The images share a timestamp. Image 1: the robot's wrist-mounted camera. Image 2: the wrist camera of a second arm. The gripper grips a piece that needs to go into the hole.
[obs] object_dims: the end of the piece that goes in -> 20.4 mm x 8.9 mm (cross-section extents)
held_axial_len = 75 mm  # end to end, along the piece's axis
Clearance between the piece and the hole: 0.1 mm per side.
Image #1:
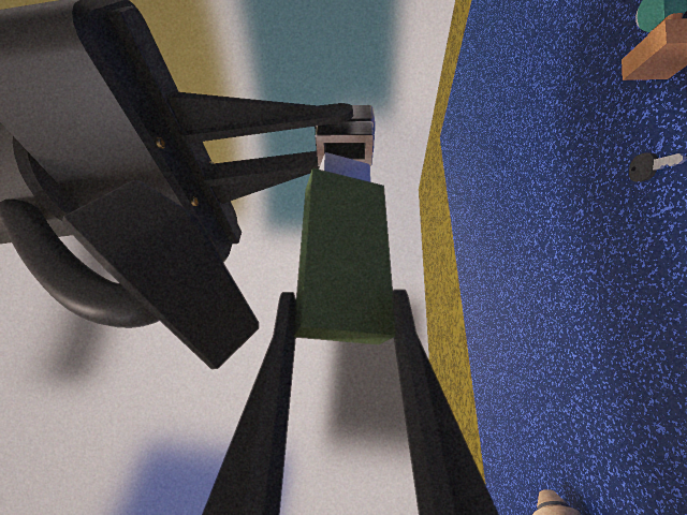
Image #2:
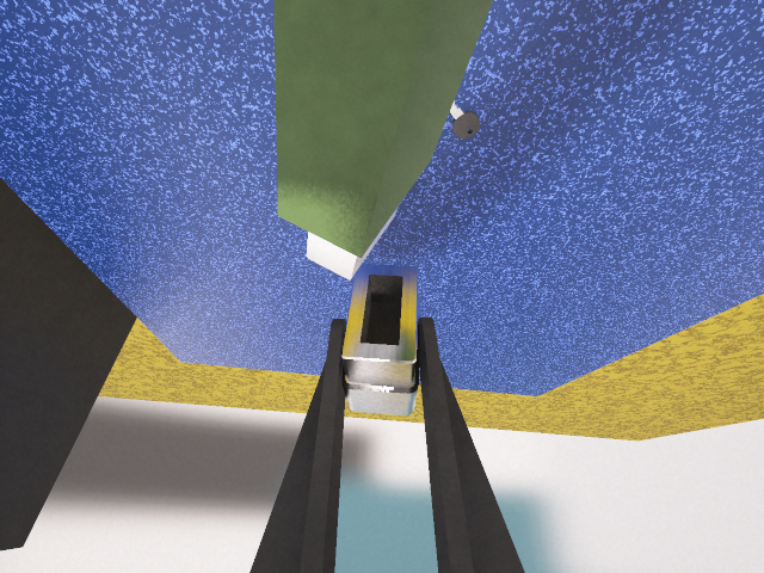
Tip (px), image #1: [344, 165]
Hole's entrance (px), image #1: [344, 151]
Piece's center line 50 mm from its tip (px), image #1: [344, 266]
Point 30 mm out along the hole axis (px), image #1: [344, 184]
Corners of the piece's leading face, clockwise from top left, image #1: [325, 152], [368, 163], [361, 176], [320, 166]
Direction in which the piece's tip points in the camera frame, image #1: [0.00, -0.87, 0.49]
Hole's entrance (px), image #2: [383, 307]
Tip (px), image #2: [353, 238]
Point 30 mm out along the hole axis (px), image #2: [380, 212]
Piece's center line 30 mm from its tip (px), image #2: [392, 71]
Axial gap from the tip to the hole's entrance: 23 mm
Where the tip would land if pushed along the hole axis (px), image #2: [361, 305]
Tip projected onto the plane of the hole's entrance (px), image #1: [345, 140]
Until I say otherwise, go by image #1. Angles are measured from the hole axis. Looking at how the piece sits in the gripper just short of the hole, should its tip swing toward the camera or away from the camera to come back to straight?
Its tip should swing 14° away from the camera.
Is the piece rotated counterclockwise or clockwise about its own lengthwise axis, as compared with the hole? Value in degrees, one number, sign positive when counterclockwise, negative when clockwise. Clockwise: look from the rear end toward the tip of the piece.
-20
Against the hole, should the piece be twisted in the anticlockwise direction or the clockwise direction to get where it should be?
anticlockwise
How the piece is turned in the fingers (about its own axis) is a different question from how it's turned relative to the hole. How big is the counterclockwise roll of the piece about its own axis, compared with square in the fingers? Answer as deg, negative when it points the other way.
-19
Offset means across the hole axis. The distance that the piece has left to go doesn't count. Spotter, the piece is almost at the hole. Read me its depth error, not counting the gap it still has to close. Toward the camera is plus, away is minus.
+5 mm
